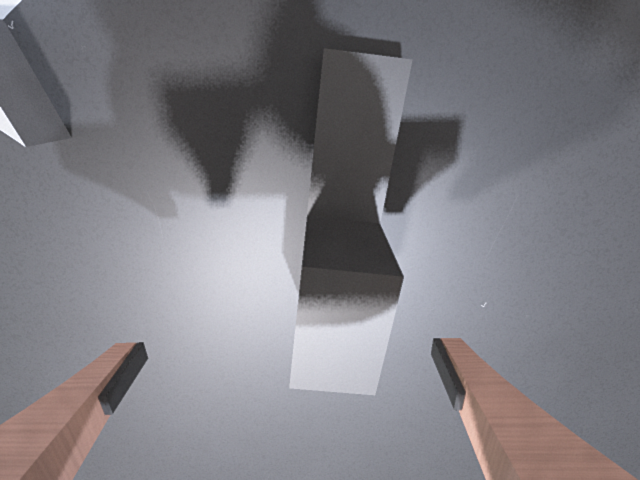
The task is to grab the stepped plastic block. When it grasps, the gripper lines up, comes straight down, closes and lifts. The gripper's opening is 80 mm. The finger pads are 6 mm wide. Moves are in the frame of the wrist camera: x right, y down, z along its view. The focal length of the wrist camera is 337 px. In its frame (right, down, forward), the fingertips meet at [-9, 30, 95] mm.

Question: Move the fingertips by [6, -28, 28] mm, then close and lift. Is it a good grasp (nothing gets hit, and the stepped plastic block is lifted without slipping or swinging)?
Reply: Yes

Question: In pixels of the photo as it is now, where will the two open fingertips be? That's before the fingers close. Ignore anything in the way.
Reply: [202, 248] and [422, 245]

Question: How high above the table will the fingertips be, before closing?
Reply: 17 mm

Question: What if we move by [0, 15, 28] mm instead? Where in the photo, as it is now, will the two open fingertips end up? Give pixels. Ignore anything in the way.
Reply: [186, 365] and [405, 362]

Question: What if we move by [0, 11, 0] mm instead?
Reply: [146, 387] and [431, 383]

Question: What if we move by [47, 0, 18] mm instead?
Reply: [314, 333] and [554, 330]

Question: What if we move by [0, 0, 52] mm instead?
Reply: [207, 310] and [391, 308]
